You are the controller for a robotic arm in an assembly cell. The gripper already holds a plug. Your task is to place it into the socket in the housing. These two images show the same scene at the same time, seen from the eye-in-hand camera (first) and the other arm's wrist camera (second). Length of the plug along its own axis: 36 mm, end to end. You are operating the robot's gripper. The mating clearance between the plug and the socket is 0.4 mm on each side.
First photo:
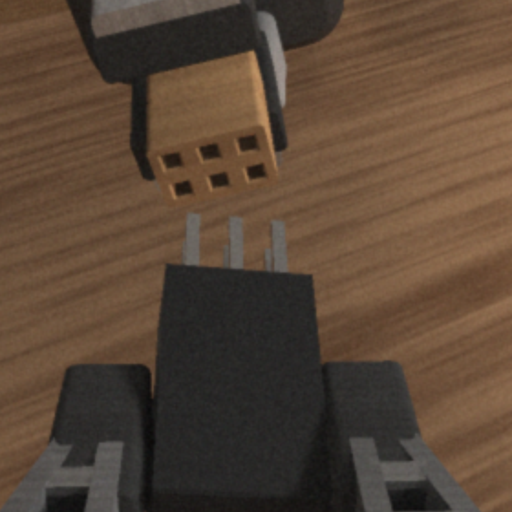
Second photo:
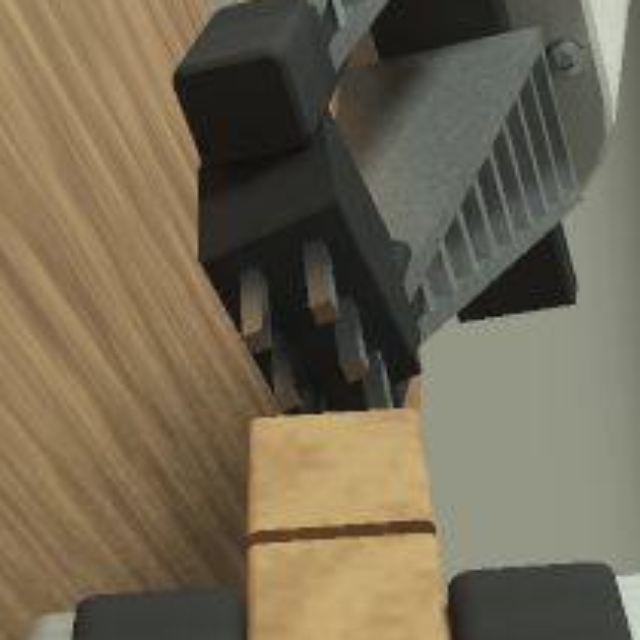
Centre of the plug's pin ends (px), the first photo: x=232, y=235
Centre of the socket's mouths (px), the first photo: x=214, y=168
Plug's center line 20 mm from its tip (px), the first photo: x=234, y=375
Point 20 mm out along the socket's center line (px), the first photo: x=223, y=279
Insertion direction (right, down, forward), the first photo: [-0.09, -0.63, 0.77]
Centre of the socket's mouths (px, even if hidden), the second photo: x=339, y=513
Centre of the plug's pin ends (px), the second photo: x=321, y=384
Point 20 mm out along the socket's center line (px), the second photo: x=328, y=344
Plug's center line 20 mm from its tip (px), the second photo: x=306, y=261
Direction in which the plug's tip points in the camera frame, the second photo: [0.07, 0.50, -0.86]
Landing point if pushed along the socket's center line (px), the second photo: x=328, y=496
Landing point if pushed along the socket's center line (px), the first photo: x=225, y=169
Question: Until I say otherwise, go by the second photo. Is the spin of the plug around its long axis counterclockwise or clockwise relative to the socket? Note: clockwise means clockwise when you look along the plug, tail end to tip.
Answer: Clockwise
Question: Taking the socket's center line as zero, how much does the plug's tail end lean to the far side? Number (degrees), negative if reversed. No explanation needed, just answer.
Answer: +4
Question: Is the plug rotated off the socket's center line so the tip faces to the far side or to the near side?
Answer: Near side
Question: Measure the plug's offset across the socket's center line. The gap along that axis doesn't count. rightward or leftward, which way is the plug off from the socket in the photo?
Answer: leftward
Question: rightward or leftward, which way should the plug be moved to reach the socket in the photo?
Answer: rightward
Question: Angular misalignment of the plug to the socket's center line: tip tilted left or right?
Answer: Right
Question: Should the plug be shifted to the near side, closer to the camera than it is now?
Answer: No
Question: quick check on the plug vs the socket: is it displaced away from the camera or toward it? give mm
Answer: toward the camera, 1.4 mm
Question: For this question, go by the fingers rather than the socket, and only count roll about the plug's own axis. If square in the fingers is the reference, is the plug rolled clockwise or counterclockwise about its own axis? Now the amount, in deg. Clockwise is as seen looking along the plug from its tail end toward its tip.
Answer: Clockwise, 7°
